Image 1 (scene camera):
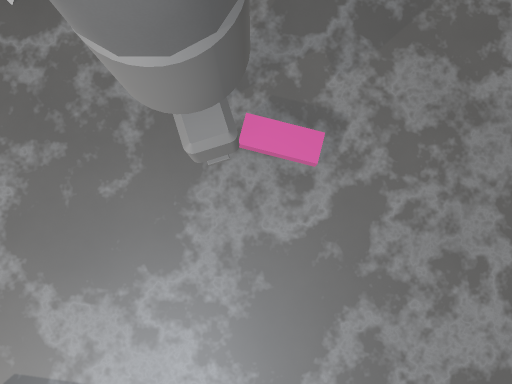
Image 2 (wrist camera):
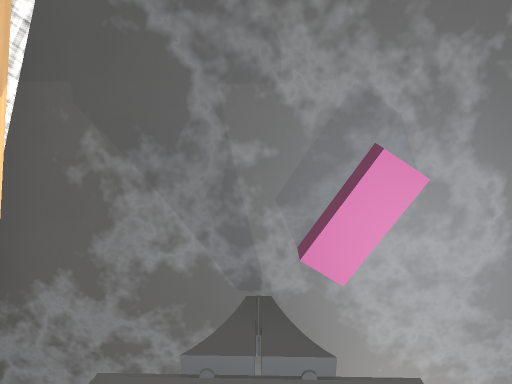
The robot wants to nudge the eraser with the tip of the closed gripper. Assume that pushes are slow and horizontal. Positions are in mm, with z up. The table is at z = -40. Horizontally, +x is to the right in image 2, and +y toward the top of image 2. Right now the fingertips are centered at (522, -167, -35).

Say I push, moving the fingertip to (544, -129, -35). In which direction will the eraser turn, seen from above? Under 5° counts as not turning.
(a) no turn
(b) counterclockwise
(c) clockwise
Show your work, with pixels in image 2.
The push goes from (258, 304) to (307, 232).
In image 2, it goes mostly up.
The center of mass is at (358, 216).
The push's line passes left of the center of mass.
Pushing up, left of the center of mass, turns it clockwise.
Answer: c
